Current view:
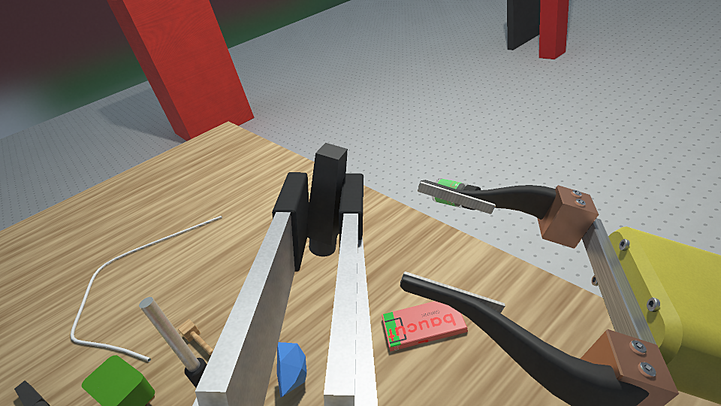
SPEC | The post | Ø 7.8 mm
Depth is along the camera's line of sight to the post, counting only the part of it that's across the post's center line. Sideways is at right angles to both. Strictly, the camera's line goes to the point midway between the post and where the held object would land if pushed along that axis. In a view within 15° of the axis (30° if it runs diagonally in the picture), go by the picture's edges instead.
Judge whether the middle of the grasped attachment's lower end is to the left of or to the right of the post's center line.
right
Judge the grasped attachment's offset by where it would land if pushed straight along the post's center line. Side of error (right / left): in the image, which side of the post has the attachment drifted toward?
Right
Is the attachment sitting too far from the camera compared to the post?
No
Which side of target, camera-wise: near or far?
Near.
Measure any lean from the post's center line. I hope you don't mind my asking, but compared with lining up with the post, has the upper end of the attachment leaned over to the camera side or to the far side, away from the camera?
Camera side
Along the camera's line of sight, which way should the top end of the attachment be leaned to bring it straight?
Away from the camera
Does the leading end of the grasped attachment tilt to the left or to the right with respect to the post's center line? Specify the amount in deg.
15.7 deg left
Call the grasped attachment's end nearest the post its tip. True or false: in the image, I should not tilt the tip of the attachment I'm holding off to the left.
True
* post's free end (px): (146, 302)
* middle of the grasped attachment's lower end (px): (322, 247)
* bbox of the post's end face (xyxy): [139, 296, 153, 308]
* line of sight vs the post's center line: 55.5 deg
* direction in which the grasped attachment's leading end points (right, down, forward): [-0.12, 0.80, 0.58]
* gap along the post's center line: 32 mm
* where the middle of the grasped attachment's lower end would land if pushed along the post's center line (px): (339, 295)
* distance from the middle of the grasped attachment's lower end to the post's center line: 111 mm
